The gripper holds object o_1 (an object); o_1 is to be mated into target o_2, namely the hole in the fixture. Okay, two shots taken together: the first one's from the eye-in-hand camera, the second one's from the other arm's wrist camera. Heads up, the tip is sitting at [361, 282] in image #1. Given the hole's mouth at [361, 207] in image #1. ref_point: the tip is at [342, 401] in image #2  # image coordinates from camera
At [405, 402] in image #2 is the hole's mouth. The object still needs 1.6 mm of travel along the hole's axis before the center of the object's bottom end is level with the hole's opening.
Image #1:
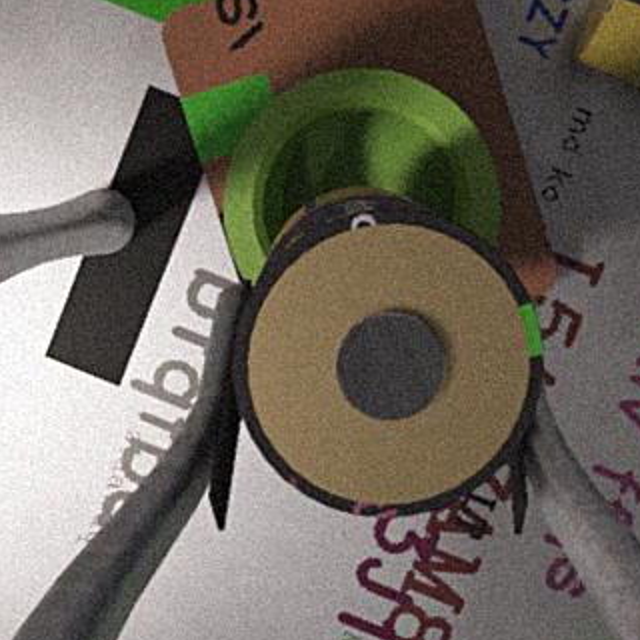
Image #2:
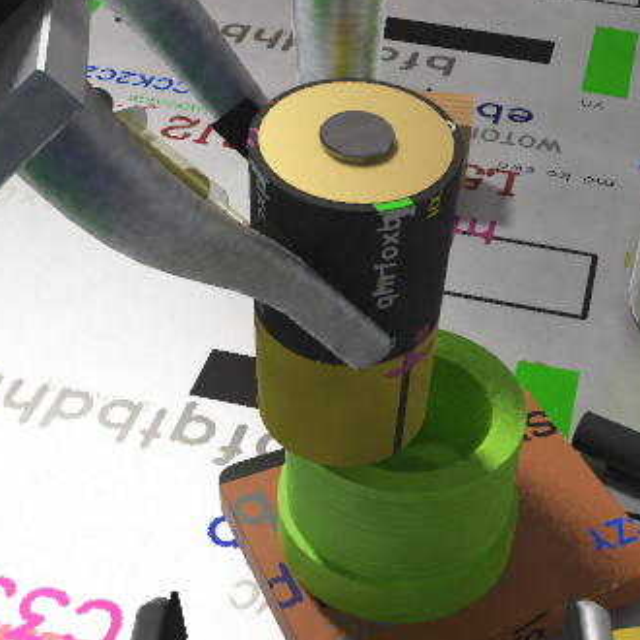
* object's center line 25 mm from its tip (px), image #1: [370, 306]
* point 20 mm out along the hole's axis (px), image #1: [354, 216]
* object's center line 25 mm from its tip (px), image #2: [347, 309]
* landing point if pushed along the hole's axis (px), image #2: [342, 407]
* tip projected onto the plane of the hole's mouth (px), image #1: [362, 280]
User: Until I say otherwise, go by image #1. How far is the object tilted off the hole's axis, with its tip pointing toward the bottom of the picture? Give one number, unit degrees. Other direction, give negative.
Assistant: 0
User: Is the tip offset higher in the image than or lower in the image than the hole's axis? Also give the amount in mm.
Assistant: 12.8 mm lower
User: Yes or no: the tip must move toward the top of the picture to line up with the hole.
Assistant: yes
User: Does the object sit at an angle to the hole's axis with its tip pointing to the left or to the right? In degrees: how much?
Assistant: 6 degrees left
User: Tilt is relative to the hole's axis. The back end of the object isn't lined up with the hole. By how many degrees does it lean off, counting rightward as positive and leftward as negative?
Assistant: +6°
